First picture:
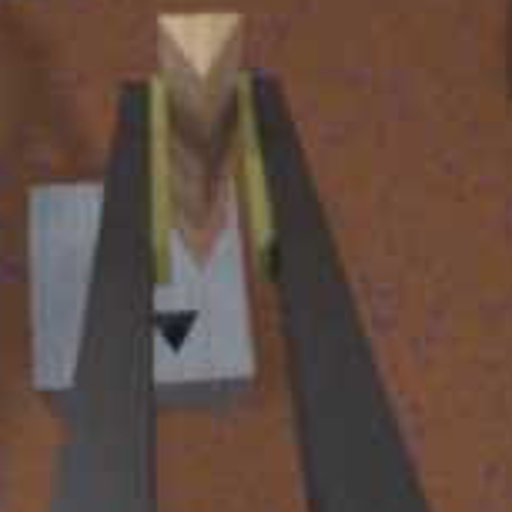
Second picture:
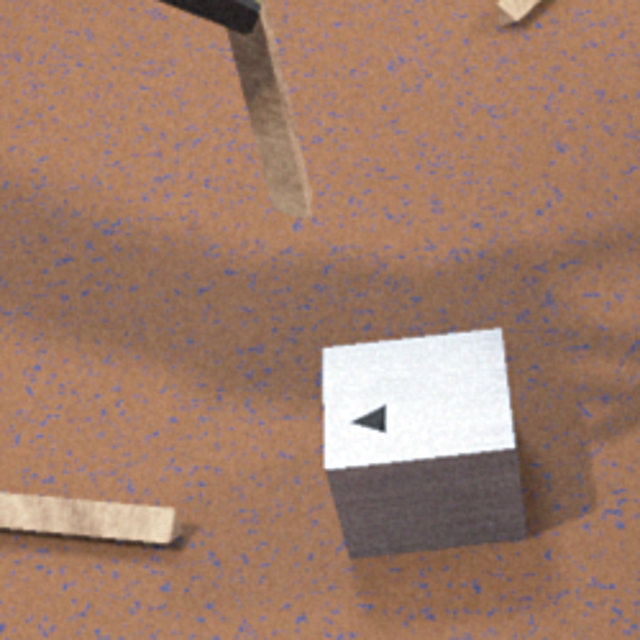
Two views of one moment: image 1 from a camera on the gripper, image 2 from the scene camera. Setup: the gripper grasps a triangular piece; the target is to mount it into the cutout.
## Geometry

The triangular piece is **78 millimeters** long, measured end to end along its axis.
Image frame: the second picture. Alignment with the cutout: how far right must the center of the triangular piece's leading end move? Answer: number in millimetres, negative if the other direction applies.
7
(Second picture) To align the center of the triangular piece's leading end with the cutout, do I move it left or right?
Right
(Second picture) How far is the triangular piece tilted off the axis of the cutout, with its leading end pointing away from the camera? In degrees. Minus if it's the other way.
0
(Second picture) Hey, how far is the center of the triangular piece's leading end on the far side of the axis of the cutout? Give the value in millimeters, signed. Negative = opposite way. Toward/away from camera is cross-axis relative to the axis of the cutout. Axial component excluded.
-5
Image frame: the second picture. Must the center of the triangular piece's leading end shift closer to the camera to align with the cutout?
No
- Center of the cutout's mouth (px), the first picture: (174, 325)
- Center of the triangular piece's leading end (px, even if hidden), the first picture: (199, 241)
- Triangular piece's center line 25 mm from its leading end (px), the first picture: (200, 191)
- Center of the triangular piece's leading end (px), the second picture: (299, 210)
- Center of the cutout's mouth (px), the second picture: (373, 420)
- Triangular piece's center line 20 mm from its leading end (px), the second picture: (282, 141)
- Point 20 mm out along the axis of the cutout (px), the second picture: (361, 368)
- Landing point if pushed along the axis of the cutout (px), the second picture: (354, 435)
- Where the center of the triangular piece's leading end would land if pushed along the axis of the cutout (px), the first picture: (198, 346)
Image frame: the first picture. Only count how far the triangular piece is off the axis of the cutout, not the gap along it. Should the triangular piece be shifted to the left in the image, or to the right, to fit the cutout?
It should be shifted to the left.
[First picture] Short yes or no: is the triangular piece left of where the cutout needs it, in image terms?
No
